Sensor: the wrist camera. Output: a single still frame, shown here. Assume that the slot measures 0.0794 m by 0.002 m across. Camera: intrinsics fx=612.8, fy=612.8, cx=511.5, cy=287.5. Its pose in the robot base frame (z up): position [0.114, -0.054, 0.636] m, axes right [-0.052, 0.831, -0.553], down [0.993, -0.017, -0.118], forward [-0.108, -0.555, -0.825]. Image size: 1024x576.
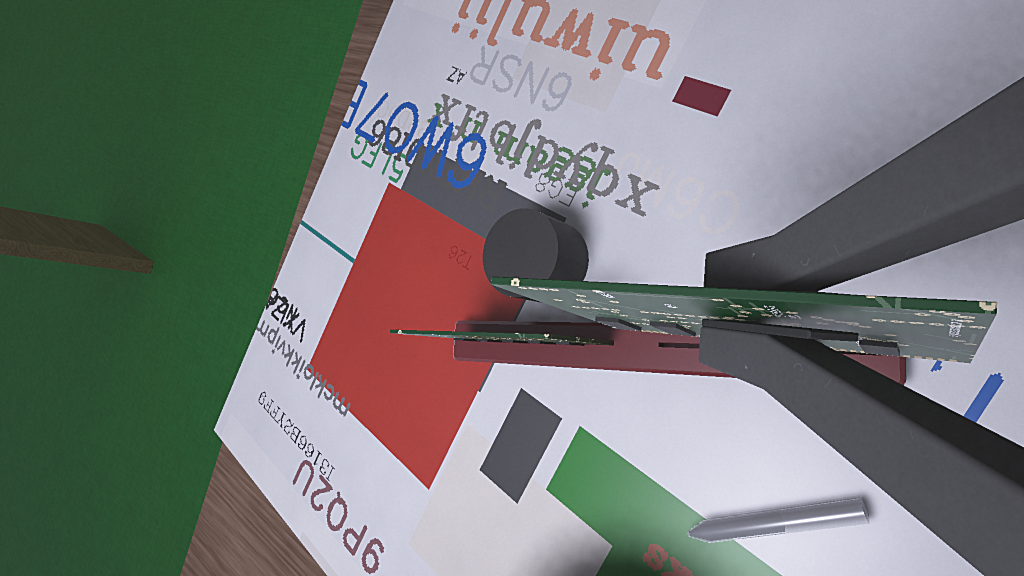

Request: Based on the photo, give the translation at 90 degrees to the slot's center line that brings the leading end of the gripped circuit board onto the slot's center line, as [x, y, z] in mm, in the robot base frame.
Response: [-0.6, -20.2, 0.0]
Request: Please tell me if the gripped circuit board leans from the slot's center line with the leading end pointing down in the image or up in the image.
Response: down
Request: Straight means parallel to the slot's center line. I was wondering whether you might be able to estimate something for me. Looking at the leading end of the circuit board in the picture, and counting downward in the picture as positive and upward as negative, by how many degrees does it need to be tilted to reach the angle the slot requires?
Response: -5°
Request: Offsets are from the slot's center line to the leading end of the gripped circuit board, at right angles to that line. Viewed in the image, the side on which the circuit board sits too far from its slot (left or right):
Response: Right
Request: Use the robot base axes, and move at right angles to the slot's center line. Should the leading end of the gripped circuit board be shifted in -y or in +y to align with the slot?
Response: -y
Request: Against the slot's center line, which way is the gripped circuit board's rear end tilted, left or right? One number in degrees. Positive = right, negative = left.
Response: 0
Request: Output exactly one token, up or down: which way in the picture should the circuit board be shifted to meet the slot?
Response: up
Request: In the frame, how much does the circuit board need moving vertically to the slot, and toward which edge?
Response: 1.8 mm, toward the top edge
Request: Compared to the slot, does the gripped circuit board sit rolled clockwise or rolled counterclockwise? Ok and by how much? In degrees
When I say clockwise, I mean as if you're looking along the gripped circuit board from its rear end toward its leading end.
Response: clockwise, 4°
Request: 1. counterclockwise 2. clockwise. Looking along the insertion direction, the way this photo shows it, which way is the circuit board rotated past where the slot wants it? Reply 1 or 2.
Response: 2
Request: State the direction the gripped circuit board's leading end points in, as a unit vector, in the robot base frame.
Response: [0.08, 0.01, -1.00]
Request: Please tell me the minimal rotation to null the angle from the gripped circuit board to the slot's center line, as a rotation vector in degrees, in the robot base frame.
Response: [0, 5, 0]
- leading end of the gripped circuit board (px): [767, 340]
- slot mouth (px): [759, 348]
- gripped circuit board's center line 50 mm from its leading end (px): [707, 303]
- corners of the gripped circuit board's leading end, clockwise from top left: [624, 324], [960, 354], [959, 362], [624, 329]
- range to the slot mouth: 25.1 cm
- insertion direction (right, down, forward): [0.55, 0.12, 0.82]
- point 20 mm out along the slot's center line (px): [746, 346]
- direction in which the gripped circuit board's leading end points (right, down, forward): [0.55, 0.20, 0.81]
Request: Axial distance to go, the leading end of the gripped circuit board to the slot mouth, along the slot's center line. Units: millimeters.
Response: Unclear from nearly end-on: probably 67 to 93 mm. A look from the side would help.
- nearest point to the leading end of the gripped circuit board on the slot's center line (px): [685, 335]
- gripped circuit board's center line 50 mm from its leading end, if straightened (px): [708, 326]
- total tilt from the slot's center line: 5°
